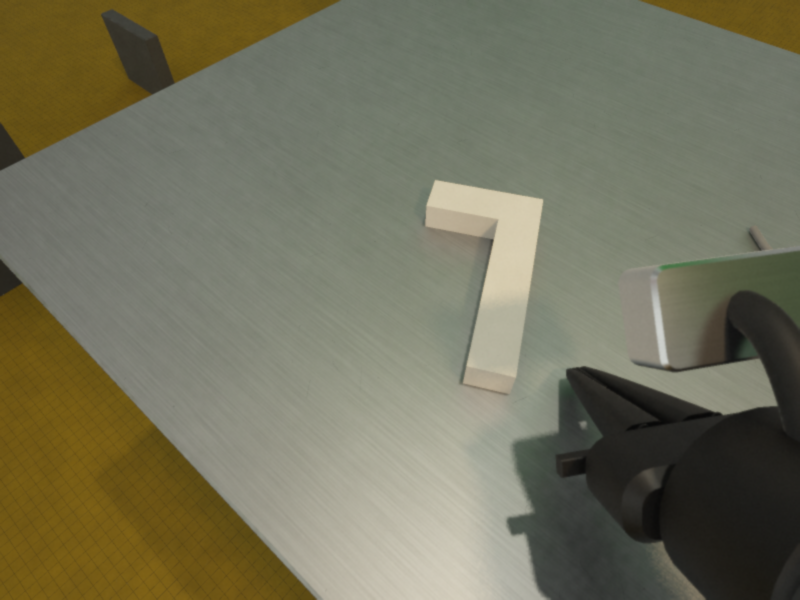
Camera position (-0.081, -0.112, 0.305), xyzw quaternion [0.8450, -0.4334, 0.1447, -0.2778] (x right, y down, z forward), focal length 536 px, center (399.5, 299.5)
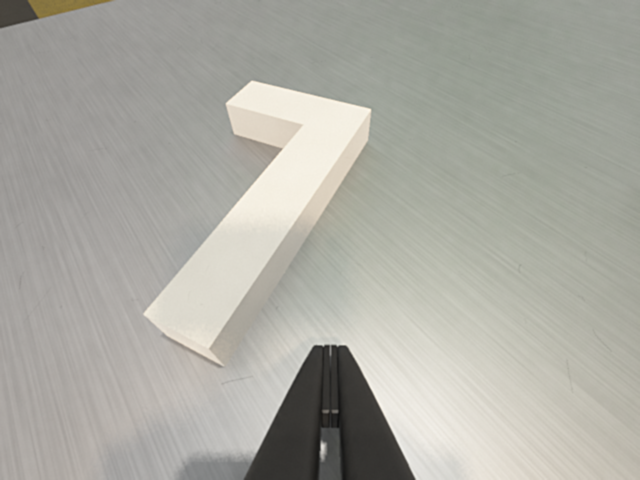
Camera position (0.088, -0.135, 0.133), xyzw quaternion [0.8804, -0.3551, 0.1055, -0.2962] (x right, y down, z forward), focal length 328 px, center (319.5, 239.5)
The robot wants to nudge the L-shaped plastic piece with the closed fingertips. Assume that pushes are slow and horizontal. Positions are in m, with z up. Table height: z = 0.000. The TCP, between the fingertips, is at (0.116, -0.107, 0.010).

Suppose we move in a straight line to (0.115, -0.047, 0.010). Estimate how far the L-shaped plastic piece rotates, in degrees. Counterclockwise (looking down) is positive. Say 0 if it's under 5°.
-14

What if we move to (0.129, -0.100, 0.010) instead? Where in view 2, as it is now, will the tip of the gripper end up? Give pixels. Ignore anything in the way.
(342, 316)

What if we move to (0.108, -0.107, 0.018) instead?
(315, 357)
